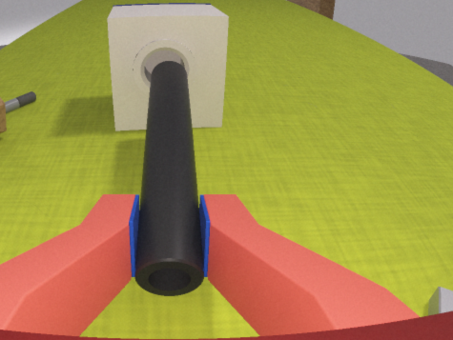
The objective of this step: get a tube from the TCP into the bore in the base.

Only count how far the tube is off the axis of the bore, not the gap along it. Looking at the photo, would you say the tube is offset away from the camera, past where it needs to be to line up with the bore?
Yes
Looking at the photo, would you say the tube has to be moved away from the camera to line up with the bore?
No
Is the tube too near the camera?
No
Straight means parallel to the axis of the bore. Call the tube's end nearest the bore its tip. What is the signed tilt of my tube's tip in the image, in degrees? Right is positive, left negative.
6°
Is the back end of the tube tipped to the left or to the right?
left
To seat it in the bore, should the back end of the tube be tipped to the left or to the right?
right
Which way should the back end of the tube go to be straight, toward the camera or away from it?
Toward the camera, by 7°.
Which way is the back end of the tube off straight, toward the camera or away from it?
Away from the camera, by 7°.
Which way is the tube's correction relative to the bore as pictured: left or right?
Left
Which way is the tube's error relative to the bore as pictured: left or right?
Right
